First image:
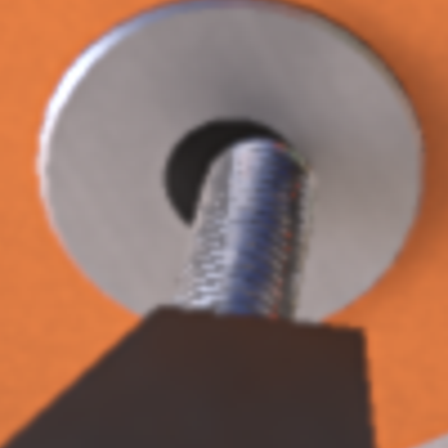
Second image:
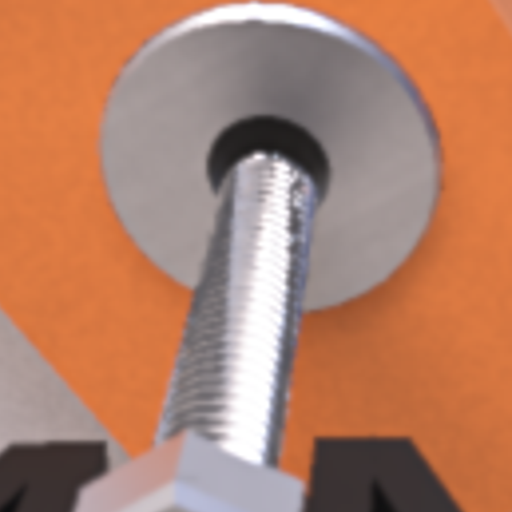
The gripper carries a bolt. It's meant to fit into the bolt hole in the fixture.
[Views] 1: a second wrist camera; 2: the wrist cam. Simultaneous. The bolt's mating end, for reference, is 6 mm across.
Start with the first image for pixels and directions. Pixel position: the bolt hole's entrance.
(234,180)
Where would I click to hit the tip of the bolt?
(263,187)
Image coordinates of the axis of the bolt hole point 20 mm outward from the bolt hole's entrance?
(228,384)
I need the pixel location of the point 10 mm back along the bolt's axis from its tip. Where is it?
(243,270)
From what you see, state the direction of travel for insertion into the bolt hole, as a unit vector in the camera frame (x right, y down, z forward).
[-0.09, -0.54, 0.83]
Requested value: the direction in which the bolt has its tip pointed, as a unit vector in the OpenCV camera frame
[0.00, -0.49, 0.87]
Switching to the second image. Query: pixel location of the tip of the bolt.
(269,198)
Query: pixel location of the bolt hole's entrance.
(268,171)
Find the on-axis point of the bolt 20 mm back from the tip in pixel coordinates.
(237,355)
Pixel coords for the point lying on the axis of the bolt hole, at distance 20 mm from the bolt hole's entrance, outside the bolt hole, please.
(218,358)
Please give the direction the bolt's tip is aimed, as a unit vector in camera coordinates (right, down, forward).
[0.00, -0.49, 0.87]
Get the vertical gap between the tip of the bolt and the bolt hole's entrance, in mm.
0
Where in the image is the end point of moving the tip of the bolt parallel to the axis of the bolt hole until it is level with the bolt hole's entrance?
(270,195)
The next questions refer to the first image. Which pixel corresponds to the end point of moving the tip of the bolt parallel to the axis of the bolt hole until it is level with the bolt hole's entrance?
(263,183)
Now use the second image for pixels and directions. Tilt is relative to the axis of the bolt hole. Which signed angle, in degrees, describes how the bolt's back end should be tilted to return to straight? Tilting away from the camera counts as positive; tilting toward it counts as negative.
+6°
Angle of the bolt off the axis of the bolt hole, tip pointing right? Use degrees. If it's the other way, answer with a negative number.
-1
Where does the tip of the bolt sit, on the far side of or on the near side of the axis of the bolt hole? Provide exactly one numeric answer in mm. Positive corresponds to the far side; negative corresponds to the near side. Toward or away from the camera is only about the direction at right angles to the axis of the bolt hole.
2
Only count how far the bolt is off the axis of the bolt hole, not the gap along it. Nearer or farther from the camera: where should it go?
nearer
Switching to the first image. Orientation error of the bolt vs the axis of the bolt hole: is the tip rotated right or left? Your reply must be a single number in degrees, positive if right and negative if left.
6
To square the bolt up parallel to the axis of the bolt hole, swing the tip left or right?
left
